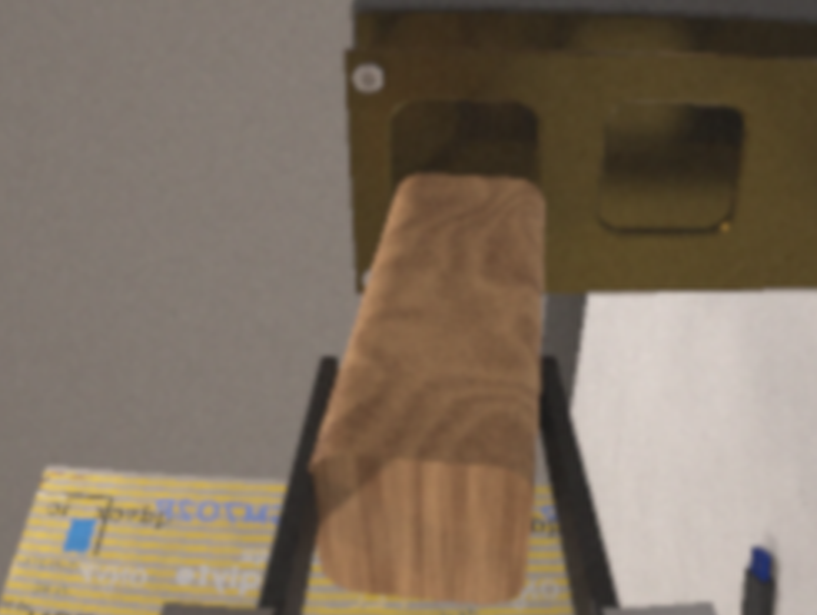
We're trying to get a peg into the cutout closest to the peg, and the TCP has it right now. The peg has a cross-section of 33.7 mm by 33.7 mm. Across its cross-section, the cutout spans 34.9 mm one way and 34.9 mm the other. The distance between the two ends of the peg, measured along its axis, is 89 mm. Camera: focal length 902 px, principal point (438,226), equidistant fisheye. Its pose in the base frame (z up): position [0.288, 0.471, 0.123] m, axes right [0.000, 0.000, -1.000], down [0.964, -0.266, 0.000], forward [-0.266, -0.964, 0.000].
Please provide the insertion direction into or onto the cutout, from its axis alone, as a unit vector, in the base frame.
[-0.71, -0.70, 0.00]

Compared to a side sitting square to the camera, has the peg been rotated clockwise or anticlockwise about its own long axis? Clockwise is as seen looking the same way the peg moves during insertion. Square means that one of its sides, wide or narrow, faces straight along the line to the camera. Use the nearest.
Anticlockwise

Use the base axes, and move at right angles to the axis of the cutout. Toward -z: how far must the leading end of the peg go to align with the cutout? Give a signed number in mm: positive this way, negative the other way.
-1.1

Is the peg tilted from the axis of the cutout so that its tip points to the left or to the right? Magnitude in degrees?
Right, 6 deg

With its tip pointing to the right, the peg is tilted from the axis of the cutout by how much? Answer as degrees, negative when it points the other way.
+6

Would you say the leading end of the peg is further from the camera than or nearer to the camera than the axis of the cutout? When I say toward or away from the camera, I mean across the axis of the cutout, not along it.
Further

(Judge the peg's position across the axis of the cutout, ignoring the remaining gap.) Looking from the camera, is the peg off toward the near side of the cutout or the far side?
Far side

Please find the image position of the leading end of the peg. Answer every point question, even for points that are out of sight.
(469,241)

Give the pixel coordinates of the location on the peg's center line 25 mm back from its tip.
(459,302)

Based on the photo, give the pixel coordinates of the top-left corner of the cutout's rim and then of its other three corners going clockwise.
(388,102), (541,102), (533,234), (392,234)

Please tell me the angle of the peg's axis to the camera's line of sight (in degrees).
31 deg

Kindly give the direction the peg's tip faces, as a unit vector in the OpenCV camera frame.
[0.11, -0.50, 0.86]

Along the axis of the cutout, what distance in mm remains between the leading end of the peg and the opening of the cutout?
11.0 mm

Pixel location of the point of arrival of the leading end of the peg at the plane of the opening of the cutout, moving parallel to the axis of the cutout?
(468,217)
